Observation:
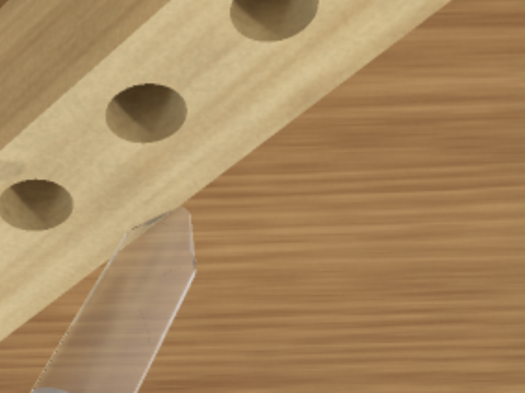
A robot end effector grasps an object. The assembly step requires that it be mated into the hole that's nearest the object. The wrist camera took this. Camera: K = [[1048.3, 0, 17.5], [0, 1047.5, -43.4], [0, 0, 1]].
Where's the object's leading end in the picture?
[181, 214]
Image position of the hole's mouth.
[146, 114]
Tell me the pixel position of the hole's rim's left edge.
[105, 120]
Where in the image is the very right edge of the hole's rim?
[186, 107]
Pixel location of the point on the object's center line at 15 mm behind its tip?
[138, 292]
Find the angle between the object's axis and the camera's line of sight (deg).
44
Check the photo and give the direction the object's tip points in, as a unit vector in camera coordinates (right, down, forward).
[0.46, -0.42, 0.79]
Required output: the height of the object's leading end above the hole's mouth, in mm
16.2
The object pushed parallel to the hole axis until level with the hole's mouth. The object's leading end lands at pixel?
[165, 124]
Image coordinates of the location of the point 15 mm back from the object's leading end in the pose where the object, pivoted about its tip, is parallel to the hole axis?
[199, 314]
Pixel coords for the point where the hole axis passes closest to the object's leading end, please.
[160, 203]
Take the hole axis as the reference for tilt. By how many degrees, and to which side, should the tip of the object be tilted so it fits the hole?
26° to the left
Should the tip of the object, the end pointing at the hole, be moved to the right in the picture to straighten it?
No
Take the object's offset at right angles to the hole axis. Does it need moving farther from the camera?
No.
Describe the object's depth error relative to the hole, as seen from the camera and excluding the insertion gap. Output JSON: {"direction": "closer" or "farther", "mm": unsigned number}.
{"direction": "farther", "mm": 2.5}
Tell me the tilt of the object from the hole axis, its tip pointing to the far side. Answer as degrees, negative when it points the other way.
13
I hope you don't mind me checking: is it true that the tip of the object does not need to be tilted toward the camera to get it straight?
No
